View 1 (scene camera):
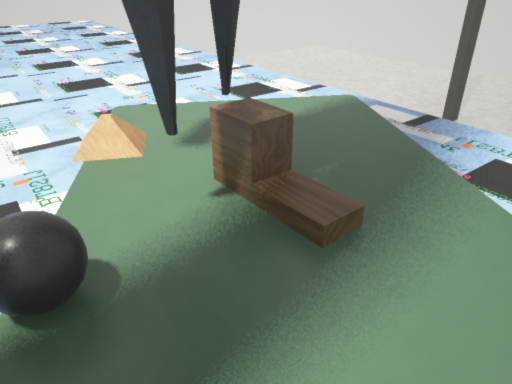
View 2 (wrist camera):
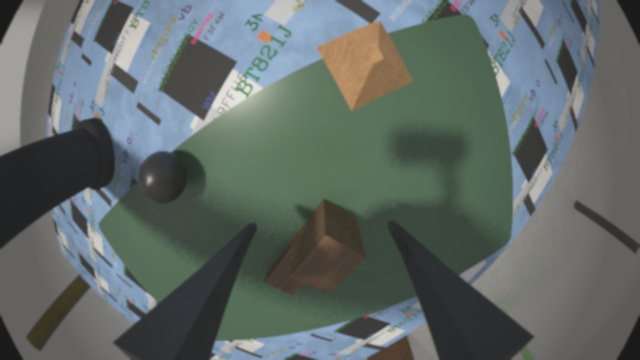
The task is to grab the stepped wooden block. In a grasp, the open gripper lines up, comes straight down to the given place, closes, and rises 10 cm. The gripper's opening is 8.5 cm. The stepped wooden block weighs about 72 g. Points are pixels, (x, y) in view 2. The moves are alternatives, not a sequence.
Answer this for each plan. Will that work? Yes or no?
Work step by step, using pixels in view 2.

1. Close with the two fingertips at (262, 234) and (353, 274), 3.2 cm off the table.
Way in: clear.
The fingers overlap it by 2.3 cm from their tips.
Width at the pads: 3.4 cm
Once gripped, the pads press on it head-on.
Weight: about 72 g
Center of mass: (315, 252), 0.1 cm horizontally from the middle of where it's gripped
The pads can hold that.
Answer: Yes

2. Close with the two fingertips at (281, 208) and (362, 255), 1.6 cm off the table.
Way in: clear.
The fingers overlap it by 3.9 cm from their tips.
Width at the pads: 3.4 cm
Once gripped, the pads press on it head-on.
Weight: about 72 g
Center of mass: (315, 252), 1.7 cm horizontally from the middle of where it's gripped
The pads can hold that.
Answer: Yes

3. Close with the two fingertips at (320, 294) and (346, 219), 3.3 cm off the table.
Way in: clear.
The fingers overlap it by 2.2 cm from their tips.
Width at the pads: 4.9 cm
Once gripped, the pads press on it about 10° from head-on.
Weight: about 72 g
Center of mass: (315, 252), 1.6 cm horizontally from the middle of where it's gripped
The pads can hold that.
Answer: Yes

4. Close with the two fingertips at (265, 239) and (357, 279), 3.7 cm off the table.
Way in: clear.
The fingers overlap it by 1.7 cm from their tips.
Width at the pads: 3.4 cm
Once gripped, the pads press on it head-on.
Weight: about 72 g
Center of mass: (315, 252), 0.1 cm horizontally from the middle of where it's gripped
The pads can hold that.
Answer: Yes

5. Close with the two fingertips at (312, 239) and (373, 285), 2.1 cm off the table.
Way in: a finger hits the stepped wooden block at (311, 264).
Answer: No

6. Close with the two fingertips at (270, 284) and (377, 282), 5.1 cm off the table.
Way in: clear.
The fingers overlap it by 0.4 cm from their tips.
They meet a corner or a slope.
That's too steep for friction to hold.
Answer: No

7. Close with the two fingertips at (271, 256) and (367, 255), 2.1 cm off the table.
Way in: clear.
The fingers overlap it by 3.4 cm from their tips.
They meet a corner or a slope.
That's too steep for friction to hold.
Answer: No

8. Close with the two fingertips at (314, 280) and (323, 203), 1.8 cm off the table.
Way in: clear.
The fingers overlap it by 3.7 cm from their tips.
Width at the pads: 5.3 cm
Once gripped, the pads press on it about 15° from head-on.
Weight: about 72 g
Center of mass: (315, 252), 1.6 cm horizontally from the middle of where it's gripped
The pads can hold that.
Answer: Yes
